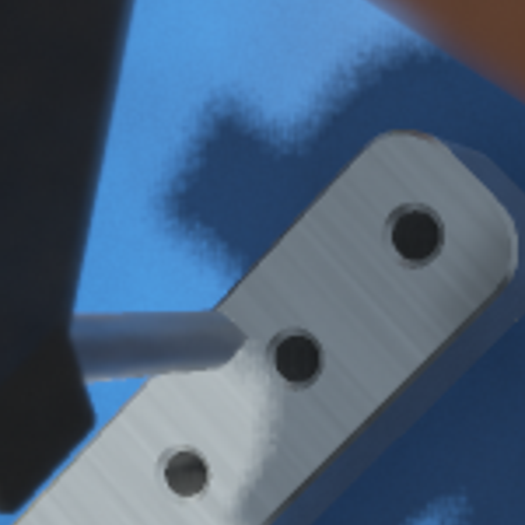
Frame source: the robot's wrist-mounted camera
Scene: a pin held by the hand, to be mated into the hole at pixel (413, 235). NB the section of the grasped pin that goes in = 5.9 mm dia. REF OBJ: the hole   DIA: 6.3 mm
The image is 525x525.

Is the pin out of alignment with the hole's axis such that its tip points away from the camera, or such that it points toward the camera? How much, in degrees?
0.0°
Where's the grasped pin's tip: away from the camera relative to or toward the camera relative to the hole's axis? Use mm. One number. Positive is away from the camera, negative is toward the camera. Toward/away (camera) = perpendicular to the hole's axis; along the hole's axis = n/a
6.5
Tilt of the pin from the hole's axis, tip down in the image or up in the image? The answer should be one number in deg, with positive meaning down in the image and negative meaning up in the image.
0.0
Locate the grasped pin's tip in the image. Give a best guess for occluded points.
(244, 337)
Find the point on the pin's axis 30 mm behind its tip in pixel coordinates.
(114, 346)
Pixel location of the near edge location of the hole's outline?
(437, 235)
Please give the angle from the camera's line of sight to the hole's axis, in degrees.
16.4°
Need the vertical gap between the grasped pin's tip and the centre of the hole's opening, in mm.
40.0 mm
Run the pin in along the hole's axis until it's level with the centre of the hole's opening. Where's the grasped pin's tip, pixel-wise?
(361, 330)
